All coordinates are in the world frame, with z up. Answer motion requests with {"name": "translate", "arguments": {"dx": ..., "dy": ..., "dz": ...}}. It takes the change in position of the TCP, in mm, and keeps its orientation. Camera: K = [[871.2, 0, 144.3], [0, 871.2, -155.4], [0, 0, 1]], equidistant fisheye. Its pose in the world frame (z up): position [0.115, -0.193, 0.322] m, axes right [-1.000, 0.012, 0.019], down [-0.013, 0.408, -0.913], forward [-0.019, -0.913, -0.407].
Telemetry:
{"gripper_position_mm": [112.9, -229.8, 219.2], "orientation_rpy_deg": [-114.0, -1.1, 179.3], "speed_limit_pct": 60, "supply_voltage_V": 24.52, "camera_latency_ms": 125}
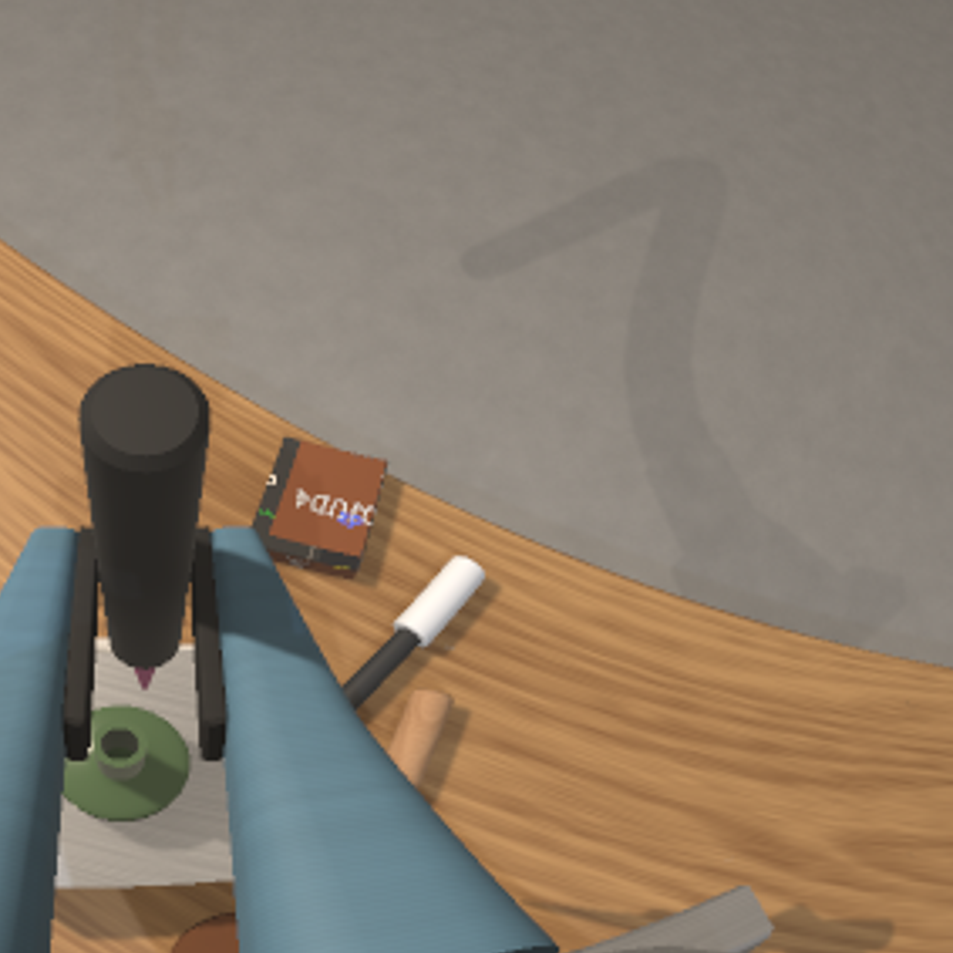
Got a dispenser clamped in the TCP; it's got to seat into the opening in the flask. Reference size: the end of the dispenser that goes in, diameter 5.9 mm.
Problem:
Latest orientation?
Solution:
[-114.0, -1.1, 179.3]

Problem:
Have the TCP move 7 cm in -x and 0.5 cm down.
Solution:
{"name": "translate", "arguments": {"dx": -70.0, "dy": 0.0, "dz": -5.0}}

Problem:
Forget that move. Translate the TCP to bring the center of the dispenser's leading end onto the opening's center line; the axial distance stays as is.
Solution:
{"name": "translate", "arguments": {"dx": 4.6, "dy": 7.5, "dz": 0.0}}
